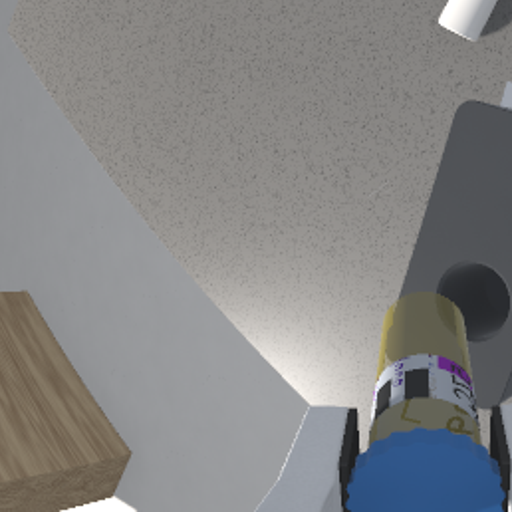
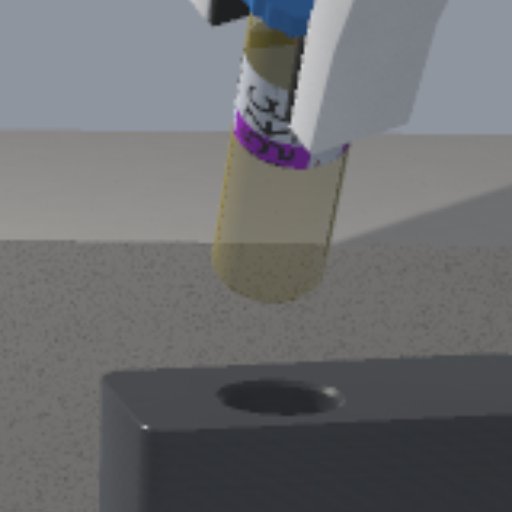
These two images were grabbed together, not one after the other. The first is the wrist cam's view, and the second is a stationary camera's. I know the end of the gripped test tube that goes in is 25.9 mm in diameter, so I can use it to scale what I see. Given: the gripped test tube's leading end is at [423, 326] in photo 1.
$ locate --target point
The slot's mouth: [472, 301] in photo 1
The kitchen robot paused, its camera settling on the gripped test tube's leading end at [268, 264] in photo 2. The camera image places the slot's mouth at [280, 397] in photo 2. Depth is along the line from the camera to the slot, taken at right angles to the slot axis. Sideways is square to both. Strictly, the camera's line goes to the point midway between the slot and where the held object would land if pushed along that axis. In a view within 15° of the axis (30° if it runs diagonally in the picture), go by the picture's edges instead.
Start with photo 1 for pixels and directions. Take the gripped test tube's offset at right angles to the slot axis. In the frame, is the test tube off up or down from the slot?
down
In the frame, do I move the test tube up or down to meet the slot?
up
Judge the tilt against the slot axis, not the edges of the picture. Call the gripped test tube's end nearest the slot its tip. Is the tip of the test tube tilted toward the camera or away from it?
away
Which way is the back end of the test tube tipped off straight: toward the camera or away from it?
The back end is tipped toward the camera.
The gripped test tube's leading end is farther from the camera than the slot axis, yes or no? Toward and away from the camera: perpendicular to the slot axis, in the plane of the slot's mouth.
Yes
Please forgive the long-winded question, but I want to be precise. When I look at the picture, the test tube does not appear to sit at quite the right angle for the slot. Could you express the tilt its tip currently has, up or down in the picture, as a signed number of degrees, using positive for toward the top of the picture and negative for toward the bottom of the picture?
+24°
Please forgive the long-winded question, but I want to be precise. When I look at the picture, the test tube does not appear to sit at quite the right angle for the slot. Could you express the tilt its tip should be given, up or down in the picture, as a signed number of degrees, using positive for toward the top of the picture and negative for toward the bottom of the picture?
-24°
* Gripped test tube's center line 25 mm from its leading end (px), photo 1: [424, 363]
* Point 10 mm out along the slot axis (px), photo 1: [459, 305]
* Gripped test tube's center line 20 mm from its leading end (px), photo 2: [279, 202]
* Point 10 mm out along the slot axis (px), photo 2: [281, 355]
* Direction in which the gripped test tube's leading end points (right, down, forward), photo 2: [-0.02, 0.64, 0.77]
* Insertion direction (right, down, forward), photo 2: [0.00, 0.96, 0.28]
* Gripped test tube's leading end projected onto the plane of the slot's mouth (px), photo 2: [263, 397]
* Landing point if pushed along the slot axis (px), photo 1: [469, 311]
